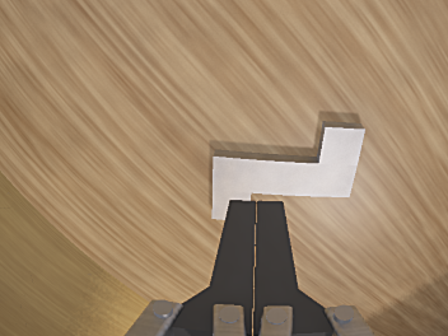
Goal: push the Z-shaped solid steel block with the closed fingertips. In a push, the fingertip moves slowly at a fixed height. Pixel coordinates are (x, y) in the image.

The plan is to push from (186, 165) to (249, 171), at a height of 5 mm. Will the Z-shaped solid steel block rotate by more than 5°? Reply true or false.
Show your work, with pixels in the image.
In the image, it goes mostly right.
The center of mass is at (284, 175).
The push's line passes through the center of mass.
Pushing right, through the center of mass, slides it with almost no turn.
Answer: false
